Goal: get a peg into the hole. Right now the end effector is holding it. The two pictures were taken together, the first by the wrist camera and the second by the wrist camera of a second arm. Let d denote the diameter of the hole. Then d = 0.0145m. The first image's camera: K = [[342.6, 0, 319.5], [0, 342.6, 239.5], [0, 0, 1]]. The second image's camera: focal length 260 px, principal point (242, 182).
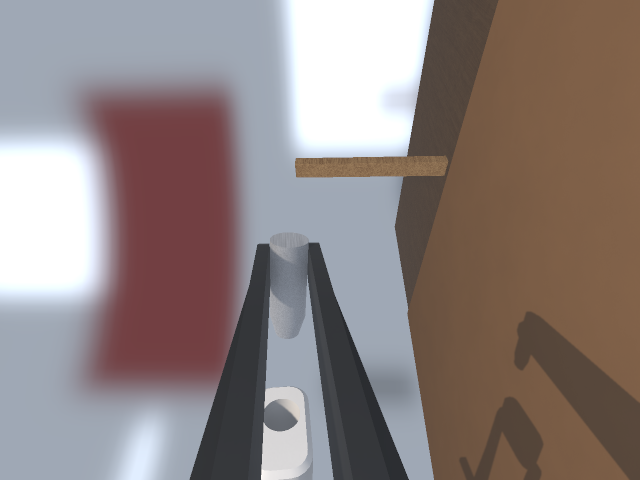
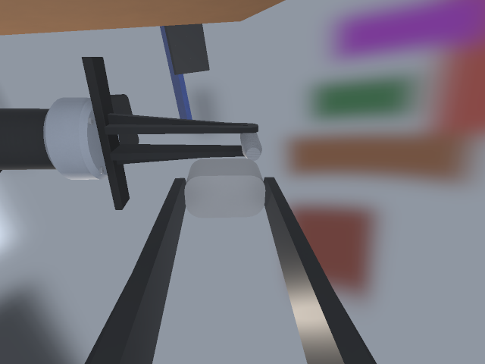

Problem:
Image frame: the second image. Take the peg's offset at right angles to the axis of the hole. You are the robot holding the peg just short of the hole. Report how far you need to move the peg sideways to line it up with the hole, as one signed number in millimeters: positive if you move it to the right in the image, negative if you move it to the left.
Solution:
-15 mm

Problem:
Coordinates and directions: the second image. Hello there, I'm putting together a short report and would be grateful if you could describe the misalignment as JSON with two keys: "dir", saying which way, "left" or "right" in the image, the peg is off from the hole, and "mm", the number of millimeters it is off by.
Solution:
{"dir": "right", "mm": 15}

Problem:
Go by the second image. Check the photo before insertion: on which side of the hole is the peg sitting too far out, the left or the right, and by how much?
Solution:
The right, 15 mm

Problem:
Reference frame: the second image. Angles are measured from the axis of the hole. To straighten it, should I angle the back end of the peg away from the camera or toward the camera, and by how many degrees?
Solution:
Away from the camera, 2 degrees
